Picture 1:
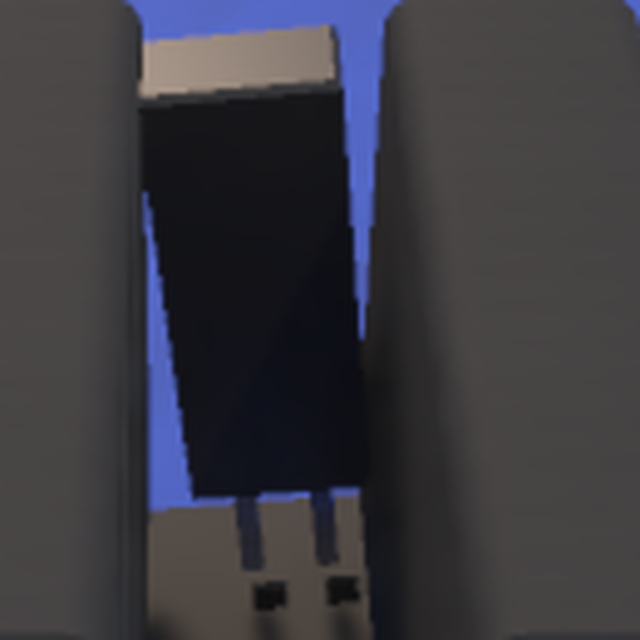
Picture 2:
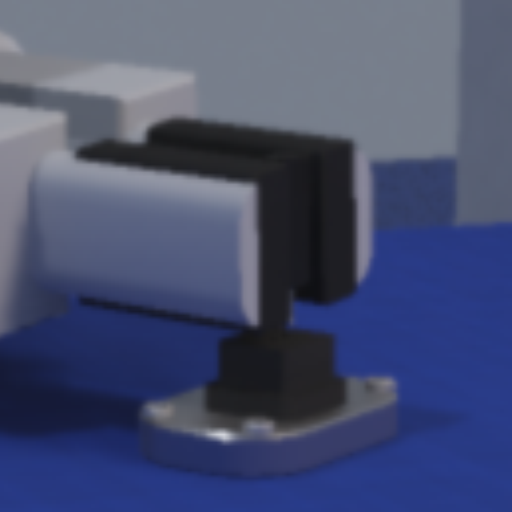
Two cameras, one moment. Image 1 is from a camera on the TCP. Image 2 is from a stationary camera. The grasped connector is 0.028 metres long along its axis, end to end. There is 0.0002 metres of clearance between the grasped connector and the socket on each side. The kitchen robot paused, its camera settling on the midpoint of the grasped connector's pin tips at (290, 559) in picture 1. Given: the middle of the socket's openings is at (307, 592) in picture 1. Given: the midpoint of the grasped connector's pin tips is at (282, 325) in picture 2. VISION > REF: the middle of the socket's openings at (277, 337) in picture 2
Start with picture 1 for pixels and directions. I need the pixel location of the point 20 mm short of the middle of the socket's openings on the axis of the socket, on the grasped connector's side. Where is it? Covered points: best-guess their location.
(286, 259)
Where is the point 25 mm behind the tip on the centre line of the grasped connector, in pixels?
(243, 121)
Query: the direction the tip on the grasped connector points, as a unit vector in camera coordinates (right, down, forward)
[0.10, 0.76, 0.64]
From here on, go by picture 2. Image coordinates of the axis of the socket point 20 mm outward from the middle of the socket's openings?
(279, 214)
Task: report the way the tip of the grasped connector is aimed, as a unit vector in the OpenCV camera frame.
[-0.02, 1.00, 0.04]
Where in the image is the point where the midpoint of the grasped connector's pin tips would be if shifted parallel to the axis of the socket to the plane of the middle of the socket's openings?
(282, 337)
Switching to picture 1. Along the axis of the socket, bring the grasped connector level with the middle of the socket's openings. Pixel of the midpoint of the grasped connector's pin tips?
(292, 586)
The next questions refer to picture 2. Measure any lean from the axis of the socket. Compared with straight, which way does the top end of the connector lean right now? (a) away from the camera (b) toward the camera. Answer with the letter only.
a
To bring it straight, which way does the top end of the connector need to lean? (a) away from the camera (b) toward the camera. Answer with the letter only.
b
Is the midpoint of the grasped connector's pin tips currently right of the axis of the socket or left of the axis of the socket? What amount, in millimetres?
Right, 0.7 mm
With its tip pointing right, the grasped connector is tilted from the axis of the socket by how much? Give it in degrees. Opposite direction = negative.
0
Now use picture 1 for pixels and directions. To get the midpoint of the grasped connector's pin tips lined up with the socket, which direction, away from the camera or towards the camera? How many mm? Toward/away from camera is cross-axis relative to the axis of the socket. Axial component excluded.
Towards, 0.5 mm
